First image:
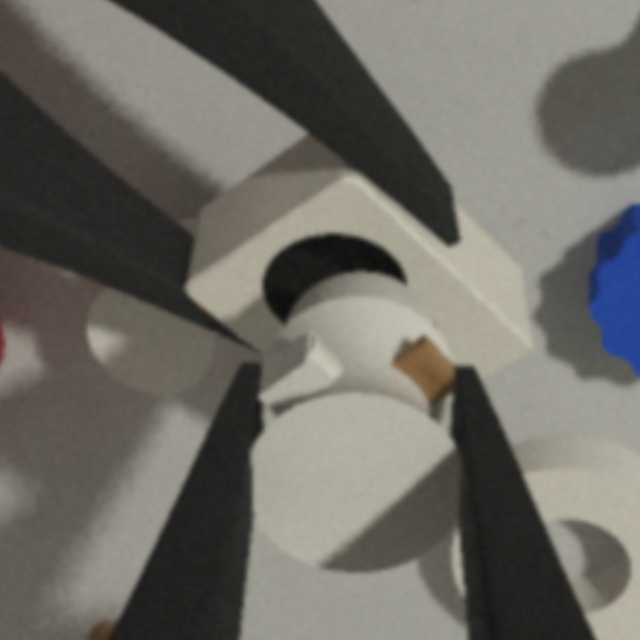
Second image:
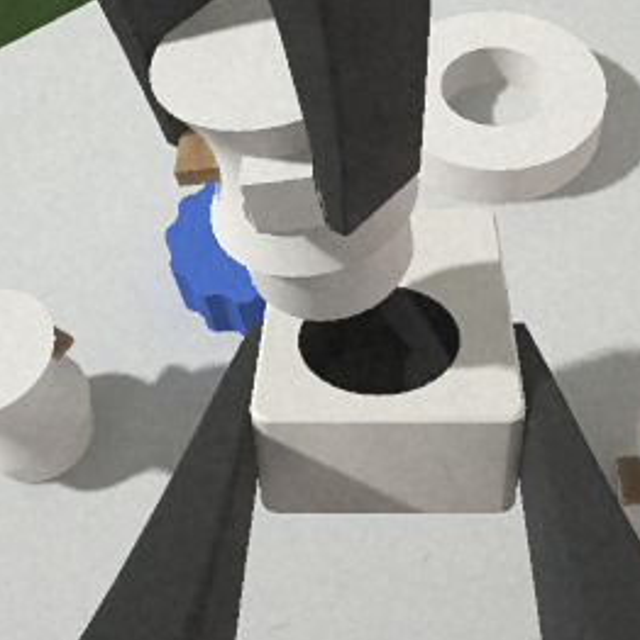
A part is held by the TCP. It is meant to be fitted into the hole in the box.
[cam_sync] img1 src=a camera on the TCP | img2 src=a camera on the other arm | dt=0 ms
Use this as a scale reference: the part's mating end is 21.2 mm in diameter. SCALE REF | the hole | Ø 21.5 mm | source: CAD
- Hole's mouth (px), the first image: (334,288)
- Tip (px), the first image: (361,336)
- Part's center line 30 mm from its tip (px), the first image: (356,464)
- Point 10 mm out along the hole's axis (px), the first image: (333,335)
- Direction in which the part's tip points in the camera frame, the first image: [0.01, -0.42, 0.91]
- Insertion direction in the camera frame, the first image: [0.00, -0.64, 0.77]
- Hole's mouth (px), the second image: (379,336)
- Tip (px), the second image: (333,256)
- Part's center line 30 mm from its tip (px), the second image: (278,78)
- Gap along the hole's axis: 14.1 mm
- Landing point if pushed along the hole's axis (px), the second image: (336,338)
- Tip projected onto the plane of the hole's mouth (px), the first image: (362,269)

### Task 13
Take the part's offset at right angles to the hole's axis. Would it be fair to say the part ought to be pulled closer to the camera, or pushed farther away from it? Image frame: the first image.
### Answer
pushed

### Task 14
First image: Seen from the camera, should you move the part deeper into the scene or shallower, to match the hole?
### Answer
Deeper

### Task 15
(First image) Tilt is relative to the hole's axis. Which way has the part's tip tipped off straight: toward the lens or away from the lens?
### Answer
Away from the lens, by 14.8°.

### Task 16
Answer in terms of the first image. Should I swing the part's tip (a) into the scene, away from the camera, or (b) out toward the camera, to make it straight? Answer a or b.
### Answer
b

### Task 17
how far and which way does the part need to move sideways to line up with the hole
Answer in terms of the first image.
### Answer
4.1 mm left
